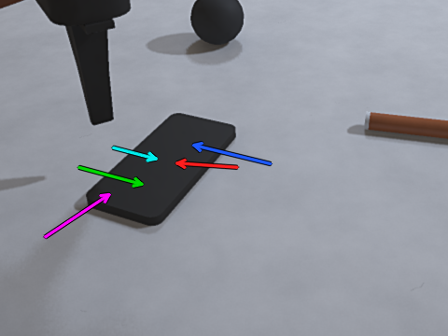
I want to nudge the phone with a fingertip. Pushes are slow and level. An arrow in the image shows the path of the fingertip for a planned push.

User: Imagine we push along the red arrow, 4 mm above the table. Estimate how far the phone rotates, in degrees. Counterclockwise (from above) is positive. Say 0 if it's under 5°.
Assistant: 0

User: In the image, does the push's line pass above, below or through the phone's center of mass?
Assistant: Through it

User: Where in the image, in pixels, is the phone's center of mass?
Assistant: [166, 162]

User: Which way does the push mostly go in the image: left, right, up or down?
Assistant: left
